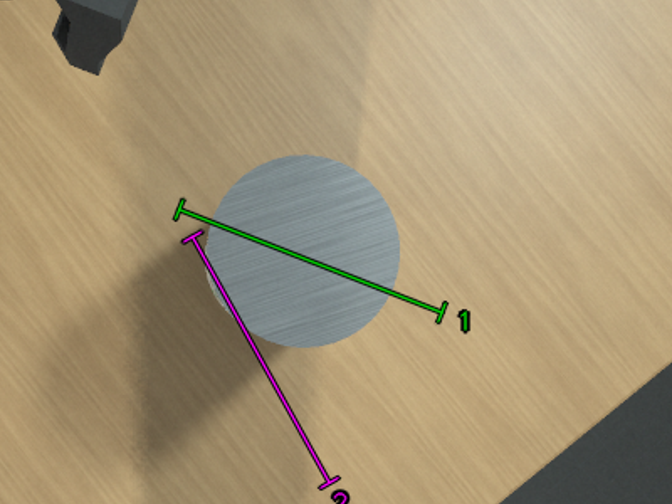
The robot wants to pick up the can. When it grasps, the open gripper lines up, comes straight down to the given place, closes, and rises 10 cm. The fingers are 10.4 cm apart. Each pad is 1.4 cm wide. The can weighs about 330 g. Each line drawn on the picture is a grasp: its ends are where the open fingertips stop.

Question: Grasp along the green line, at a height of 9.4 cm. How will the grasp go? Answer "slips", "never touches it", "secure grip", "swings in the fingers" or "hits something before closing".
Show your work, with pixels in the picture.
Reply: Open fingertips: (179, 209) and (441, 312)
Way in: clear.
The fingers overlap it by 2.8 cm from their tips.
Width at the pads: 6.6 cm
Once gripped, the pads press on it head-on.
Weight: about 330 g
Center of mass: (287, 255), 0.1 cm horizontally from the middle of where it's gripped
The pads can hold that.
Answer: secure grip
